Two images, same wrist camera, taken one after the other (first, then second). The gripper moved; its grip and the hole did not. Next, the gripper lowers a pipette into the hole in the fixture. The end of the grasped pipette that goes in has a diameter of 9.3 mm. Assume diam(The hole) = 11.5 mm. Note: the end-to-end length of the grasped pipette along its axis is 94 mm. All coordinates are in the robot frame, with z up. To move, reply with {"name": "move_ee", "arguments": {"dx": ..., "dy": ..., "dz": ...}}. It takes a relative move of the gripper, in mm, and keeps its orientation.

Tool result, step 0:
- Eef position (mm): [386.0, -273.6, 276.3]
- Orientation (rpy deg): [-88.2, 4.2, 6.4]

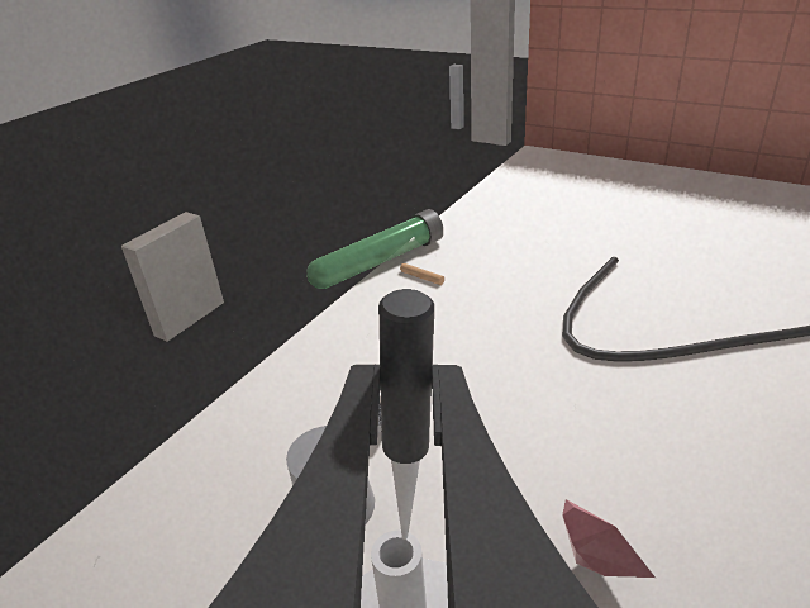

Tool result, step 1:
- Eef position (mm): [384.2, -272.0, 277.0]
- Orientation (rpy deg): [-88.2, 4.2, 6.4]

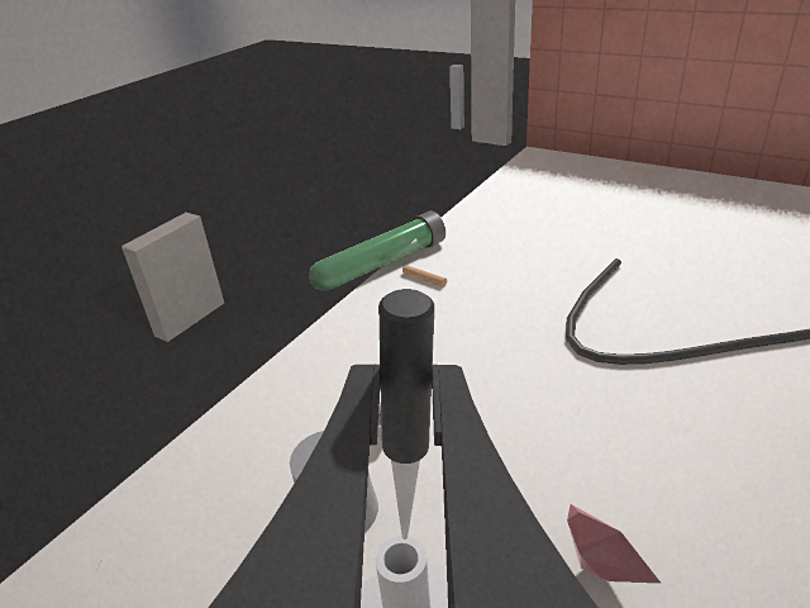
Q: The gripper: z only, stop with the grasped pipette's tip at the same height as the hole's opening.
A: {"name": "move_ee", "arguments": {"dx": 0.0, "dy": 0.0, "dz": -10.5}}
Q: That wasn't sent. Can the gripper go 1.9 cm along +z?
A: {"name": "move_ee", "arguments": {"dx": 0.0, "dy": 0.0, "dz": 19.0}}
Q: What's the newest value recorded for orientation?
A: [-88.2, 4.2, 6.4]
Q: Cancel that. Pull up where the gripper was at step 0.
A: [386.0, -273.6, 276.3]
